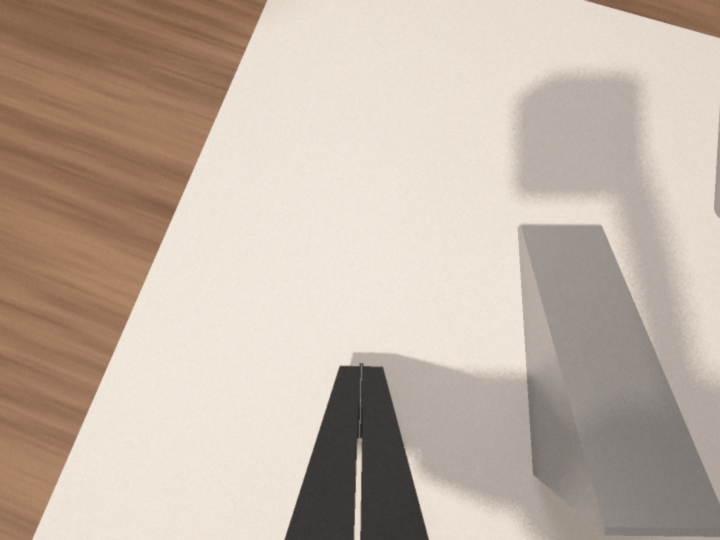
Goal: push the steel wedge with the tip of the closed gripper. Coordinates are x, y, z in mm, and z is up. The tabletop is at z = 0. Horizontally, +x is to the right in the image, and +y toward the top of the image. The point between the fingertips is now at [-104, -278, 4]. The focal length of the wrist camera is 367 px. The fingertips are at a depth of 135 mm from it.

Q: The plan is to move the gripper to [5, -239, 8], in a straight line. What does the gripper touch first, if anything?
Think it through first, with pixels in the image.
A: Path of the gripper's tip: [361, 377] to [650, 272]
Height above the table: 4 mm to 8 mm
After 55 mm, a finger hits the steel wedge at [569, 399].
Answer: The steel wedge
